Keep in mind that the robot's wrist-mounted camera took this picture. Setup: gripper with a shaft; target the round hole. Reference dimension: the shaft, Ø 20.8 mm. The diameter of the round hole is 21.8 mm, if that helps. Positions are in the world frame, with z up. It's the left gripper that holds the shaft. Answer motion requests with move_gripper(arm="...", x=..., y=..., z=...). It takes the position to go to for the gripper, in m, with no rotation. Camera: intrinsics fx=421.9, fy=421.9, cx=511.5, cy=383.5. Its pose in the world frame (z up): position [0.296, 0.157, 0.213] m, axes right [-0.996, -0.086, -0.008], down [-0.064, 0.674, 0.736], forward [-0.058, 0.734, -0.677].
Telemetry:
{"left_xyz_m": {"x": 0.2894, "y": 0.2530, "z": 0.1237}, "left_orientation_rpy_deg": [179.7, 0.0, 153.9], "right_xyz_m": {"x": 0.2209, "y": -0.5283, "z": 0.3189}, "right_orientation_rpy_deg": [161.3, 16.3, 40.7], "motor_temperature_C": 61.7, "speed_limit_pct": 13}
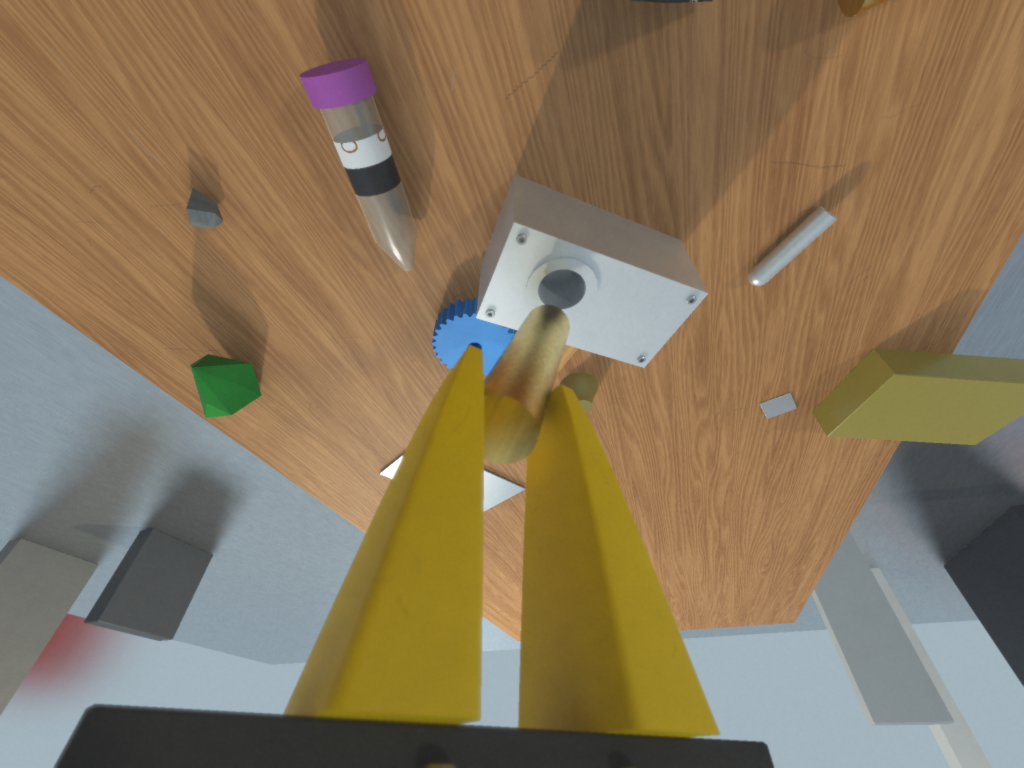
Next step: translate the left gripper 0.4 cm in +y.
move_gripper(arm="left", x=0.2894, y=0.2570, z=0.1237)

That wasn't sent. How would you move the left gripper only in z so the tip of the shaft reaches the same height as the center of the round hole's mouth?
move_gripper(arm="left", x=0.2894, y=0.2530, z=0.1118)
